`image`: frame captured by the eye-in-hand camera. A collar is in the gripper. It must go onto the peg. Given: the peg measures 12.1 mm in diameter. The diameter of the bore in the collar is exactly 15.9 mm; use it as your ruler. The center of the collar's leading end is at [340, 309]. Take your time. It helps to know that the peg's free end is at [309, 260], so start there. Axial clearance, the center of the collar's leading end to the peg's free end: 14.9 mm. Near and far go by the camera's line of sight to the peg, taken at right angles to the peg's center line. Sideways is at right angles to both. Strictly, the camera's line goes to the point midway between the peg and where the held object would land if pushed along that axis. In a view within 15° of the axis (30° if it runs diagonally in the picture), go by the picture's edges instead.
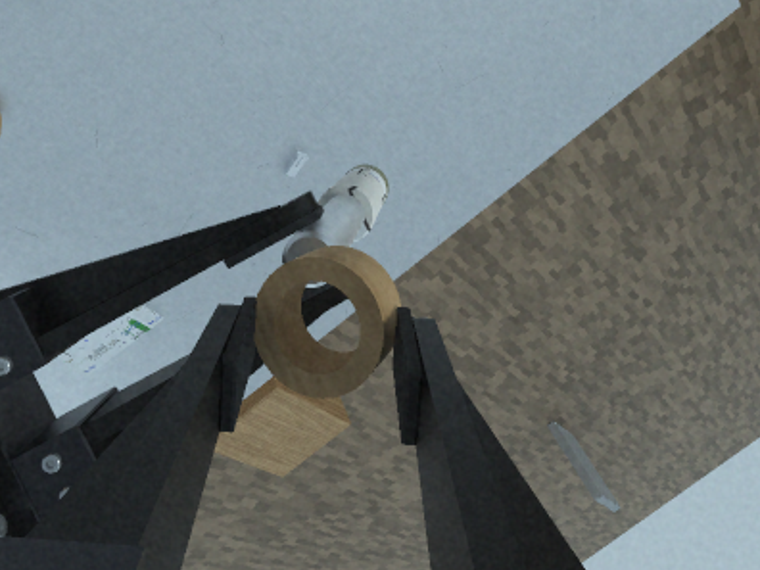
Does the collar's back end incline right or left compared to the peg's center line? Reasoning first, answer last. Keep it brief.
Leading end at [340, 309]
10 mm back along its center line: [322, 322]
If it were straight, that would be at [332, 325]
The difference has a component of 10.7 px left
At about 5.74 px/mm, that's 10.7 / 5.74 = 1.9 mm
Its back end leans asin(1.9 / 10) = 11° that way, so its leading end points right
So: left

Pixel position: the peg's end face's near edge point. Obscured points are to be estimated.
[321, 240]

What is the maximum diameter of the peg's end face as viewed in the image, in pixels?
48

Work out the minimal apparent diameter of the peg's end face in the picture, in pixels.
46

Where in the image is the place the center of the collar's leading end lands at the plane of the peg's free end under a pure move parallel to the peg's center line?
[349, 288]

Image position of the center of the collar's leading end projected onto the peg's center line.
[296, 277]
